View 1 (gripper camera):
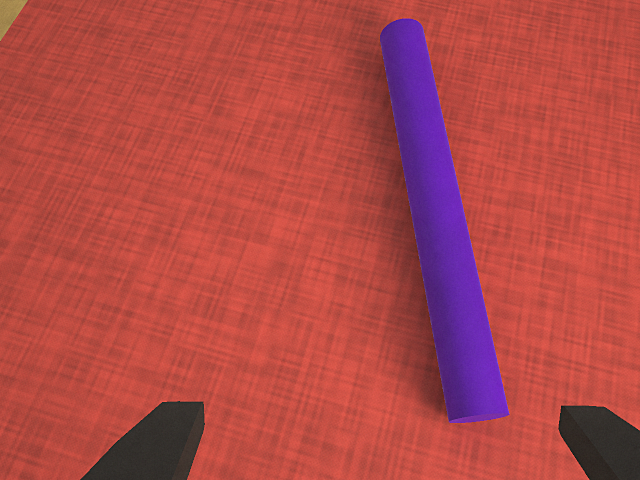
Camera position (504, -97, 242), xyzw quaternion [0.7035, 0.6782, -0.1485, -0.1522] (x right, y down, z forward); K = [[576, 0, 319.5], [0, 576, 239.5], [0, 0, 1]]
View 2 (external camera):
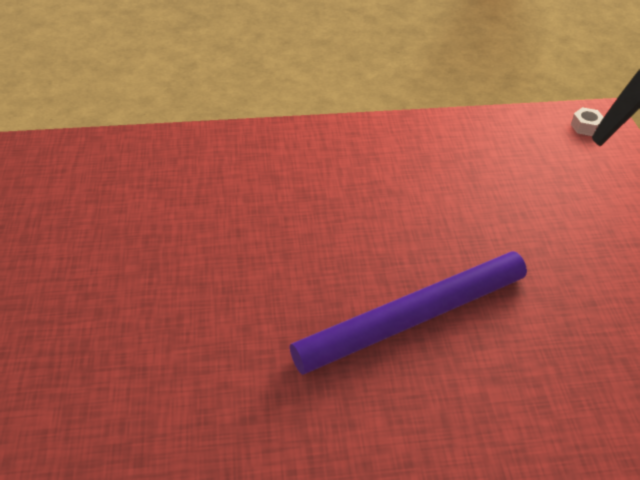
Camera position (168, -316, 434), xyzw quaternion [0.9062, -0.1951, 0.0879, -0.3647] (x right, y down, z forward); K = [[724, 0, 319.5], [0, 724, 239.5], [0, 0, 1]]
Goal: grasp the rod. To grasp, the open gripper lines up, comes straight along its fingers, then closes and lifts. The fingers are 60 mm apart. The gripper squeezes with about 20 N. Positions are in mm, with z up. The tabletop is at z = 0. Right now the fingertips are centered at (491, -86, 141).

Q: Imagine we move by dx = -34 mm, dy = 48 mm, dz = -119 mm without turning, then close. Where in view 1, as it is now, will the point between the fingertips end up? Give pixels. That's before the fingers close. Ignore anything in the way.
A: (469, 361)

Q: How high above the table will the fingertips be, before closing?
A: 23 mm

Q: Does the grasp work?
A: No.
